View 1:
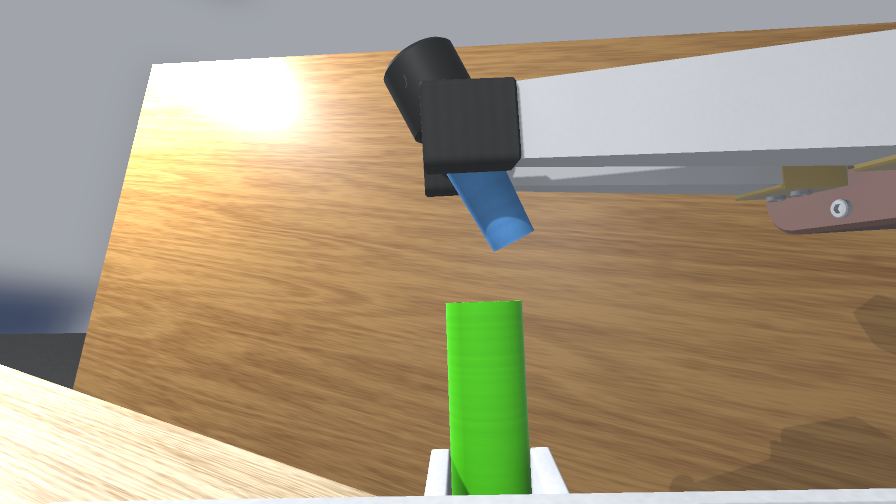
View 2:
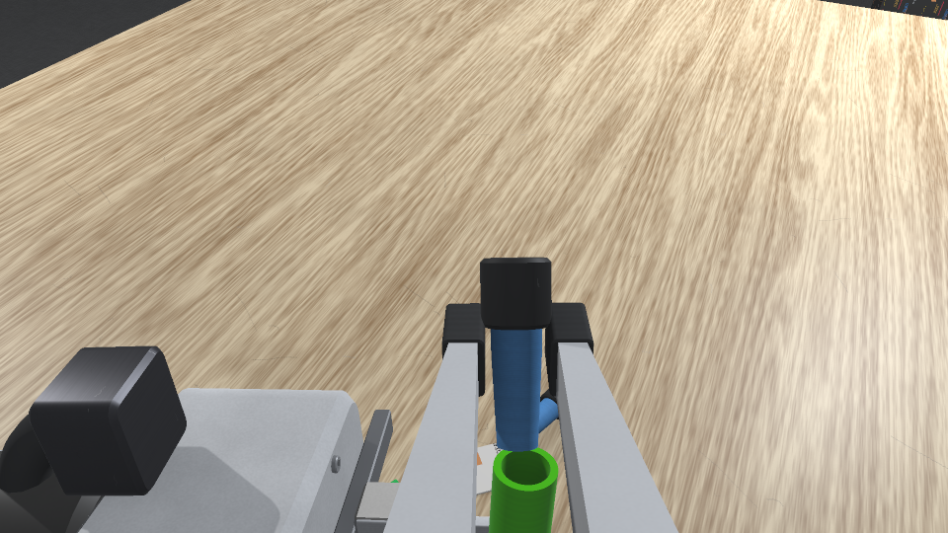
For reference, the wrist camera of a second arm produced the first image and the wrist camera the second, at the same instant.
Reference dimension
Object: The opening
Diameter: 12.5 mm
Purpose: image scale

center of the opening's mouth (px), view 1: (483, 301)
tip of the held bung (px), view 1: (513, 241)
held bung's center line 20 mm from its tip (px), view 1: (469, 159)
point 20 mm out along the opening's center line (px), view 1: (479, 211)
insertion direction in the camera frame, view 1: [0.03, 0.99, -0.11]
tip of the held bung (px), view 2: (517, 445)
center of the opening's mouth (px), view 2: (525, 467)
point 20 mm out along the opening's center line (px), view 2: (531, 403)
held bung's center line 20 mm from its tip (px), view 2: (516, 361)
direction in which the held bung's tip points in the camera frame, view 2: [0.01, 1.00, 0.03]
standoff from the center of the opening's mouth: 12.7 mm
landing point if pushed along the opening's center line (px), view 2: (514, 485)
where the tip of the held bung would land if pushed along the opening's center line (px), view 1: (516, 300)
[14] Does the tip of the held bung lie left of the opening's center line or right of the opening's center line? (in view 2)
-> left
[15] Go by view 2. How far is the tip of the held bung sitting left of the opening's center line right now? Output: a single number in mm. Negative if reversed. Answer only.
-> 2.5
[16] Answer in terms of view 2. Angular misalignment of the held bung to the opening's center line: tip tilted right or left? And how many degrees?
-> 6 degrees right
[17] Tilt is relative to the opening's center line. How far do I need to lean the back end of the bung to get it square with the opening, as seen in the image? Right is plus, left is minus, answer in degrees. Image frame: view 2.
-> 6°
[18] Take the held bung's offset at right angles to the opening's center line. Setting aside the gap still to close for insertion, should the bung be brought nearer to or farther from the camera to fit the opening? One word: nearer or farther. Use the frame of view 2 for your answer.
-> farther
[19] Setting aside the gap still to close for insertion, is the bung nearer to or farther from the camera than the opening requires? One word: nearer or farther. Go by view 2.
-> nearer
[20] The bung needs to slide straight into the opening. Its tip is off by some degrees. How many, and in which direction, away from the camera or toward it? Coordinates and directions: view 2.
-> 26 degrees, toward the camera.
